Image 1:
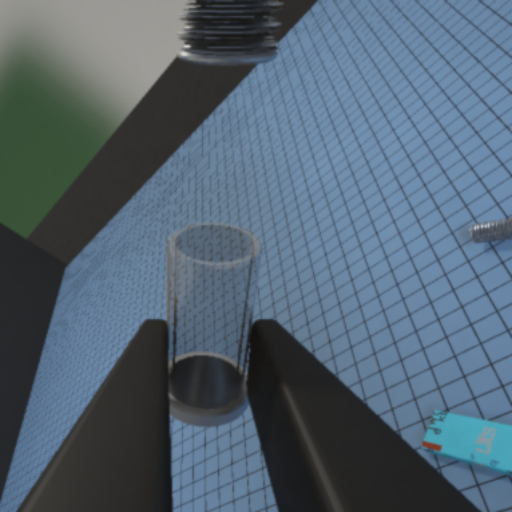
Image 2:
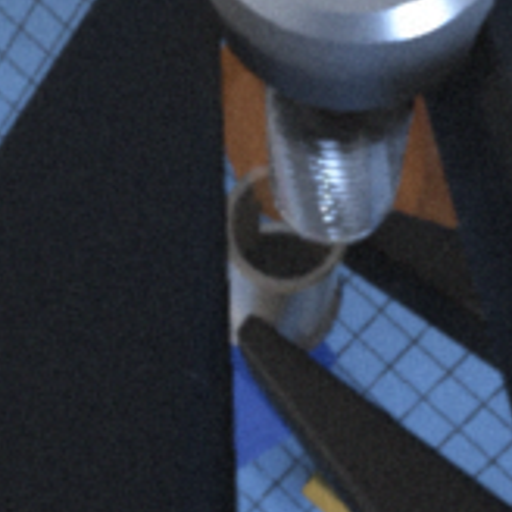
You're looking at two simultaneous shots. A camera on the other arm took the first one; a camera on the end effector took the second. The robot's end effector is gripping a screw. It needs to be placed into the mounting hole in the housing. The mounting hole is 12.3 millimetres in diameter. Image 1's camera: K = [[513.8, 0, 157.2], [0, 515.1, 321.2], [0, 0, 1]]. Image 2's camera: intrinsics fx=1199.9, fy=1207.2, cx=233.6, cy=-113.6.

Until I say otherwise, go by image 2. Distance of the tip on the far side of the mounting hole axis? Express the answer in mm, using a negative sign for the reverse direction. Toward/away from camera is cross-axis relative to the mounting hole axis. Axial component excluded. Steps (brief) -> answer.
Image 2: tip at (333, 182), mounting hole at (284, 224)
Image 1: tip at (226, 58), mounting hole at (214, 242)
Let g be the gap along the axis, d the offset away from image 2's camera, and s the offset to the right in image 2
s ≈ 4.2 mm
In image 2 it looks 4.3 mm out along the axis: 0.28 g + 0.96 d - 0.05 s = 4.3
In image 1 it looks 21.2 mm out along the axis: 0.88 g + 0.26 d - 0.39 s = 21.2
Solving: g = 26.9 mm, d = -3.1 mm
Answer: -3.1
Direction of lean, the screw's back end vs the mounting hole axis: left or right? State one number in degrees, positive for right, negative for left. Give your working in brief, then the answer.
Tip at (333, 182)
30 mm back along its center line: (342, 43)
If it were straight, that would be at (361, 50)
The difference has a component of 19.2 px left
At about 13.96 px/mm, that's 19.2 / 13.96 = 1.4 mm
Its back end leans asin(1.4 / 30) = 3° that way, so its tip points right
Answer: -3
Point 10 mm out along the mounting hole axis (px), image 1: (219, 180)
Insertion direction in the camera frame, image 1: [0.00, 0.80, 0.60]
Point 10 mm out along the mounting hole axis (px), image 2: (287, 197)
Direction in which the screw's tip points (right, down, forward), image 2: [0.05, 0.54, 0.84]
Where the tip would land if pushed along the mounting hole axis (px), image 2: (316, 257)
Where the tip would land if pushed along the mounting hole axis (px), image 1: (212, 258)
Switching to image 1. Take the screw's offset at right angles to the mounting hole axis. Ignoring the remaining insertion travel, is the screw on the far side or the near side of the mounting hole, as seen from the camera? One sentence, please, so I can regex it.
It is on the near side.
